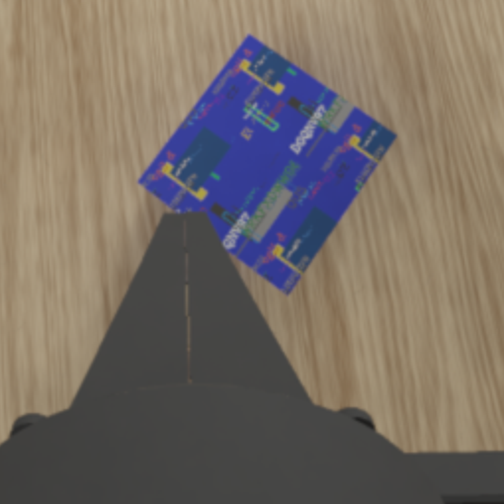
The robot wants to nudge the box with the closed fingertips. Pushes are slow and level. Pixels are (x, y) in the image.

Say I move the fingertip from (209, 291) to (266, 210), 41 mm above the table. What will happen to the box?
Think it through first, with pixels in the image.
In the image, it goes mostly up.
The center of mass is at (255, 167).
The push's line passes right of the center of mass.
Pushing up, right of the center of mass, turns it counterclockwise.
Answer: It slides, and turns counterclockwise by about 15° (seen from above).
